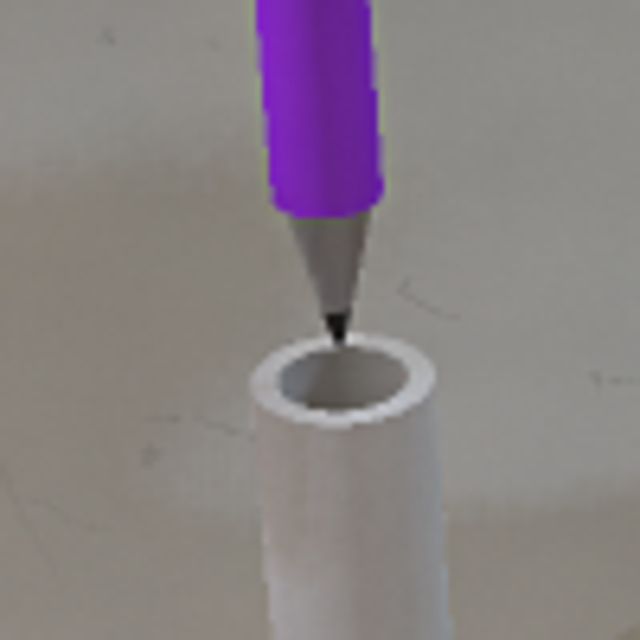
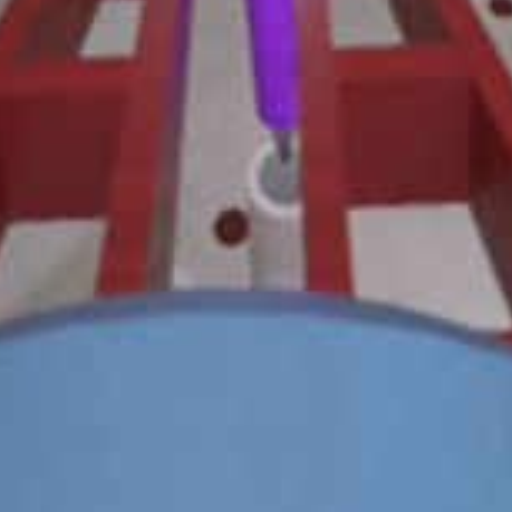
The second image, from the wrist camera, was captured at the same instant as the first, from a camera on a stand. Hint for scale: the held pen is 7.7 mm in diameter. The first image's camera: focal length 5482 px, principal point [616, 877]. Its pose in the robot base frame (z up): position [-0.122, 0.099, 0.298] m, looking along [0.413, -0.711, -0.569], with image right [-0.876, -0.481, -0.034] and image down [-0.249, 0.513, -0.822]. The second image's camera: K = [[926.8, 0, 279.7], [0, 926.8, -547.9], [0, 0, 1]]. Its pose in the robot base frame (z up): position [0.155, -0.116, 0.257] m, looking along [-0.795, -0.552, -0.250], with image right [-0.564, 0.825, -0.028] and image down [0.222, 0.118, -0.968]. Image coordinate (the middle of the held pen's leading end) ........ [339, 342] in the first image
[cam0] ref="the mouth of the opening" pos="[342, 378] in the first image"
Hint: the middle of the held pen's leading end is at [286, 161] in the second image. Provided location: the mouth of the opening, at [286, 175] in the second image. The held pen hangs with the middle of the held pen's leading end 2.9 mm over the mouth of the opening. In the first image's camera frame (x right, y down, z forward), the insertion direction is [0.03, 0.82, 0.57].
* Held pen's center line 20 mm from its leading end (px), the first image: [318, 77]
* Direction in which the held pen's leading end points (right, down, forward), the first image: [0.04, 0.85, 0.53]
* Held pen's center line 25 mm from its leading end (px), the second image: [274, 35]
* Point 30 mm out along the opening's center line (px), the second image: [281, 22]
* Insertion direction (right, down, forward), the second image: [0.03, 0.97, 0.25]
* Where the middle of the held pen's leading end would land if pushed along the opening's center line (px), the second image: [286, 176]
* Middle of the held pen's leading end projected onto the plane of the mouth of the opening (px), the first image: [341, 378]
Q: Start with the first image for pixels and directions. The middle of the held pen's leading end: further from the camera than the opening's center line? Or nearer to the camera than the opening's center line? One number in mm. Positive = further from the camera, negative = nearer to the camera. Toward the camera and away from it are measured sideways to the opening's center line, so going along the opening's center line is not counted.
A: 0
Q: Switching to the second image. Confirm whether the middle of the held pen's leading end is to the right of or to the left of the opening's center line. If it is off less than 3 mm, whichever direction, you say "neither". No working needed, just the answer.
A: neither
